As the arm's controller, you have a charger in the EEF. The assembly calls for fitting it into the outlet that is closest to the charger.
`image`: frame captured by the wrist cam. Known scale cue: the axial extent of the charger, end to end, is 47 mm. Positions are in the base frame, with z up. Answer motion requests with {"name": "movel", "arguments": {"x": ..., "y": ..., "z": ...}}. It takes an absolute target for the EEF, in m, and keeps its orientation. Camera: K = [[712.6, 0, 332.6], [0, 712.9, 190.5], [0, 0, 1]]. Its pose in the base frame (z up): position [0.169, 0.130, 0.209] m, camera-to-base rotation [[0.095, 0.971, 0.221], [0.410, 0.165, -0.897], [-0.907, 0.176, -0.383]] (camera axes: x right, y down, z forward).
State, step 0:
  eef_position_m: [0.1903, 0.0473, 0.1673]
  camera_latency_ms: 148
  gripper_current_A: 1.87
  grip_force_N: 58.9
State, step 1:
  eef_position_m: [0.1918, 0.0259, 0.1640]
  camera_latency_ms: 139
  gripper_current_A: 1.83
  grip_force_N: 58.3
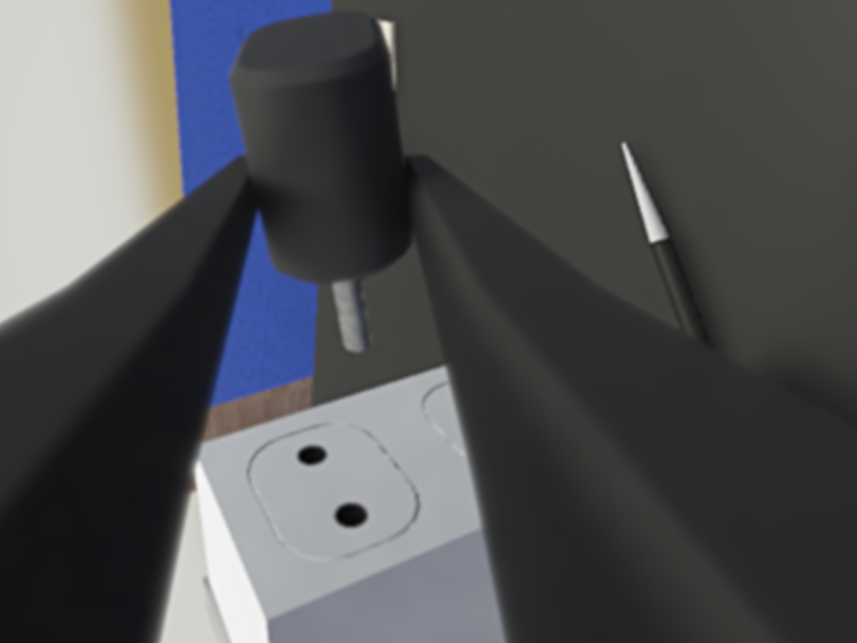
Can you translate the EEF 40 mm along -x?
{"name": "movel", "arguments": {"x": 0.1518, "y": 0.0259, "z": 0.1640}}
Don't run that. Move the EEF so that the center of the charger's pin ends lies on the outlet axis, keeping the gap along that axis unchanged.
{"name": "movel", "arguments": {"x": 0.1904, "y": 0.0153, "z": 0.1660}}
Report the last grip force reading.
58.3 N
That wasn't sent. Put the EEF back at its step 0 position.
{"name": "movel", "arguments": {"x": 0.1903, "y": 0.0473, "z": 0.1673}}
